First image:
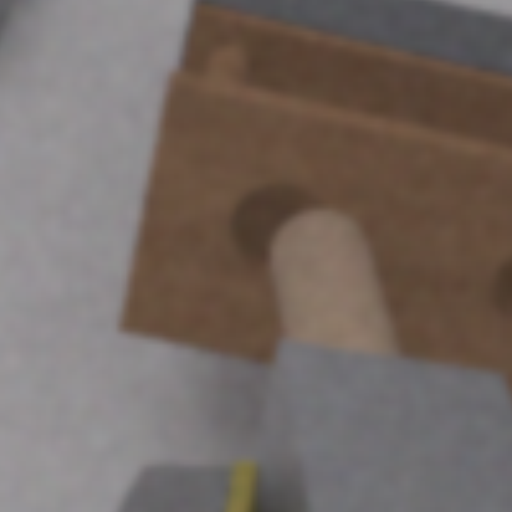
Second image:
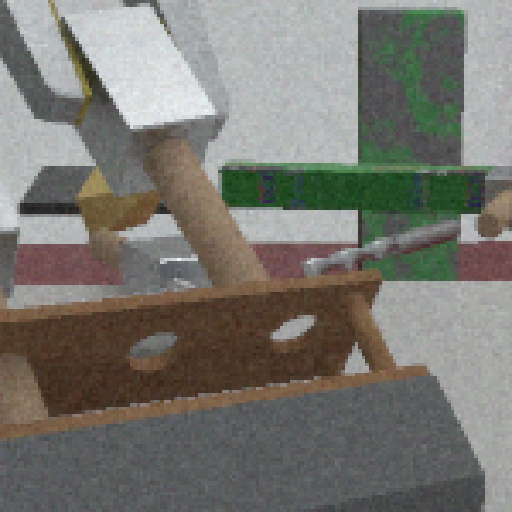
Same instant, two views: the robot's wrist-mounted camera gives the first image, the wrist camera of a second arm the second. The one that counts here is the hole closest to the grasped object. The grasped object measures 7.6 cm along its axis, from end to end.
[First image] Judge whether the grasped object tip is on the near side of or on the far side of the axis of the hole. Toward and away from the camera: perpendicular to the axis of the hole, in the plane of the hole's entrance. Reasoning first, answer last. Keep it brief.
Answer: The first image: tip at [319, 251], hole at [281, 230]
The second image: tip at [268, 325], hole at [290, 322]
Let g be the gap along the axis, d the offset away from the first image's camera, and s the offset to the right in the first image
s ≈ 4.3 mm
In the first image it looks 1.4 mm out along the axis: 0.4 g + 0.92 d - 0.02 s = 1.4
In the second image it looks 1.3 mm out along the axis: 0.84 g - 0.45 d + 0.3 s = 1.3
Solving: g = 0.7 mm, d = 1.3 mm
So: far side
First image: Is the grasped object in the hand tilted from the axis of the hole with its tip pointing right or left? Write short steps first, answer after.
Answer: Tip at [319, 251]
50 mm back along its center line: [374, 487]
If it were straight, that would be at [286, 490]
The difference has a component of 85.7 px right
At about 11.89 px/mm, that's 85.7 / 11.89 = 7.2 mm
Its tail end leans asin(7.2 / 50) = 8° that way, so its tip points left
So: left
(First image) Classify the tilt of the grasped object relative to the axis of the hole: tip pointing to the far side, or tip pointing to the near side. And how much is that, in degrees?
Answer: 1° to the far side
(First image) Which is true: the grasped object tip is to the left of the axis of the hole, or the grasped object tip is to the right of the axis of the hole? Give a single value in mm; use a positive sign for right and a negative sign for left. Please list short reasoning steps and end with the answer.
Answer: Tip at [319, 251], hole at [281, 230]
Gap along the axis ≈ 0.7 mm
Pushed straight in, it lands at [319, 248]
Its miss has a component of 40.3 px right
Scale that way ≈ 9.38 px/mm
Offset = 40.3 / 9.38 = 4.3 mm
So: 4.3
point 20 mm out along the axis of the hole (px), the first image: [266, 311]
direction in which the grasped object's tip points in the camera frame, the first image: [-0.13, -0.42, 0.90]
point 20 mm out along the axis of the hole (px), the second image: [255, 245]
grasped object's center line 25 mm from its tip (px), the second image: [209, 228]
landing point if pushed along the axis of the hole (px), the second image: [269, 328]
